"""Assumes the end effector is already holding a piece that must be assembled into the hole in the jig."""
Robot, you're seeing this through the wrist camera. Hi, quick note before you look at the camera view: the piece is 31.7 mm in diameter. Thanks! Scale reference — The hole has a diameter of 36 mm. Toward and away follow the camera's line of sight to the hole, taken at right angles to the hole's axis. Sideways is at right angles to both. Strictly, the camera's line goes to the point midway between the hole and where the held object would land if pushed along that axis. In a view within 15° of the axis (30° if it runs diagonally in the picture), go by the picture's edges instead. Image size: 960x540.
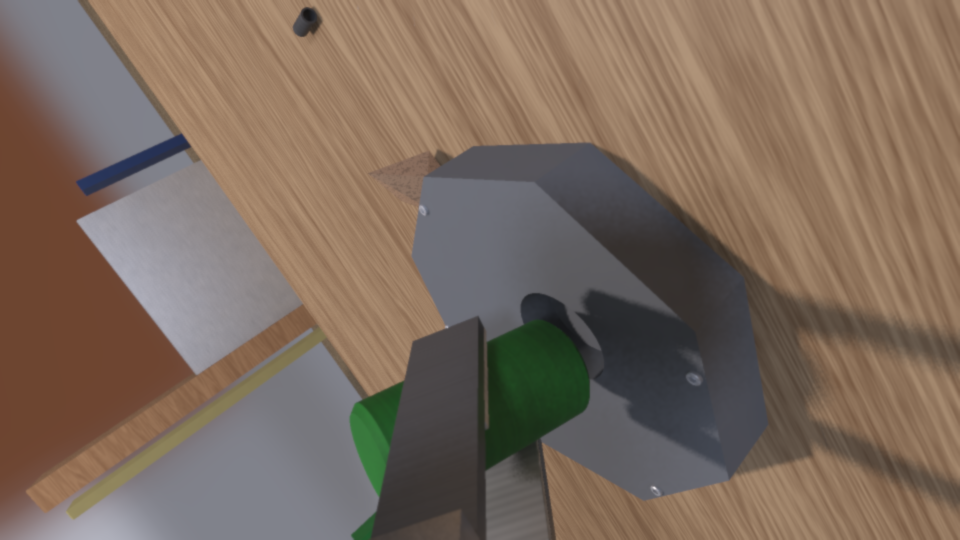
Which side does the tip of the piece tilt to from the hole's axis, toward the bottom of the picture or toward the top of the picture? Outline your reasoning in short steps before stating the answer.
Tip at (558, 364)
50 mm back along its center line: (417, 439)
If it were straight, that would be at (439, 480)
The difference has a component of 44.1 px toward the top of the picture
At about 3.79 px/mm, that's 44.1 / 3.79 = 11.6 mm
Its back end leans asin(11.6 / 50) = 13° that way, so its tip points toward the bottom of the picture
So: Down
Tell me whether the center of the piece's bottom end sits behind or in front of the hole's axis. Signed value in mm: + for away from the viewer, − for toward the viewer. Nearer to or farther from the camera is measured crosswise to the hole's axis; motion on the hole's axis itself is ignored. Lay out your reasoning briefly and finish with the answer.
Tip at (558, 364), hole at (559, 337)
Gap along the axis ≈ 11.8 mm
Pushed straight in, it lands at (581, 342)
Its miss has a component of 12.2 px toward the viewer
Scale that way ≈ 1.48 px/mm
Offset = 12.2 / 1.48 = 8.2 mm
So: -8.2
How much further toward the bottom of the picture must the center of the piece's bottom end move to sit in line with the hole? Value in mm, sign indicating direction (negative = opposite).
-6.0
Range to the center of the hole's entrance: 18.7 cm
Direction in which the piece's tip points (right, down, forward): [0.82, -0.32, 0.48]
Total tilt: 15 degrees
